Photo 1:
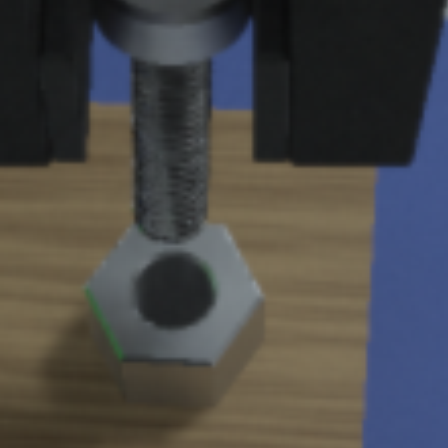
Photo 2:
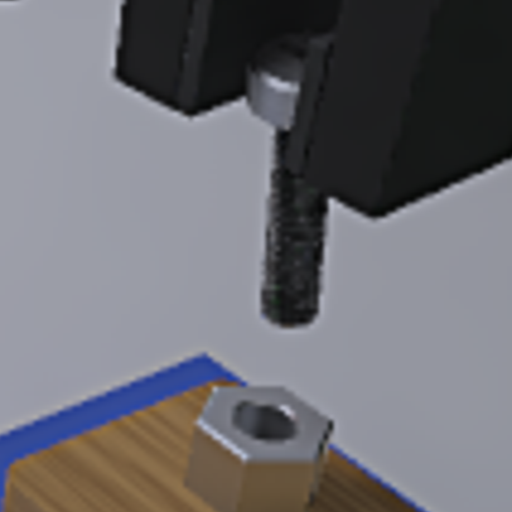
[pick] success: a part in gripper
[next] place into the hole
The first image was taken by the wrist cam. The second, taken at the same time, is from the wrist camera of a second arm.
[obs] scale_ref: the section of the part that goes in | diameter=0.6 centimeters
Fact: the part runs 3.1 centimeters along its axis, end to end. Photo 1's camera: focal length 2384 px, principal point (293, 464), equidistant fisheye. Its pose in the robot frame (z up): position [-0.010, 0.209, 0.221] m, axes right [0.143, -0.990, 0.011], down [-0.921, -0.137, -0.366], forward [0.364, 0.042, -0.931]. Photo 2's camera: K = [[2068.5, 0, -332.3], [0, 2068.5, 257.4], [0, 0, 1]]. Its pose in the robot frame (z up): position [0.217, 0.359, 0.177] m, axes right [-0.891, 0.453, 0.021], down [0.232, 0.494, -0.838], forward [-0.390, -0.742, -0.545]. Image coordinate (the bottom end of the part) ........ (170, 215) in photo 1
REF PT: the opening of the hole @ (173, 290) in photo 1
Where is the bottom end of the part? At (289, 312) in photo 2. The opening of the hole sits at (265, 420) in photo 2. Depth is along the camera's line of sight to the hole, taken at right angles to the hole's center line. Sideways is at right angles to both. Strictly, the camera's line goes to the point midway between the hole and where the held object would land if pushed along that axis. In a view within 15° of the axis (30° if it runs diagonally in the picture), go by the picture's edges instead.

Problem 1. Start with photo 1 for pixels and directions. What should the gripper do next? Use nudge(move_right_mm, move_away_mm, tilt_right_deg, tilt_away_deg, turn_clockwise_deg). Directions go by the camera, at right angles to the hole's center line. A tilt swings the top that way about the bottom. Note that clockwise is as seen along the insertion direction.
nudge(-0.3, 0.2, -3, -7, 0)
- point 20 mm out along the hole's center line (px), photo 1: (164, 177)
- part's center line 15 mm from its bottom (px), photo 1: (171, 99)
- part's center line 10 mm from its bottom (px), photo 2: (295, 235)
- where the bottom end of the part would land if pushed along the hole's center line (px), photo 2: (265, 418)
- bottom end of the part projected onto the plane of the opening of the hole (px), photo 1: (176, 292)

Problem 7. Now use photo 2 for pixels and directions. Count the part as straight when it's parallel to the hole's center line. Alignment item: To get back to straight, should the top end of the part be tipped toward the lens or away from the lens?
The top end should be tipped 5° away from the lens.

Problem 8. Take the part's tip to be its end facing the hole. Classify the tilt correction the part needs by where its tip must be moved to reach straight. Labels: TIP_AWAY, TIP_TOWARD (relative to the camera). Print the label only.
TIP_TOWARD

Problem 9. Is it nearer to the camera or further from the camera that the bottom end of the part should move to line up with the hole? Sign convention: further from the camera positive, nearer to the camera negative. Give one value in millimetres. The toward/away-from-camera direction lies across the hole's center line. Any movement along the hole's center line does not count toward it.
-0.3
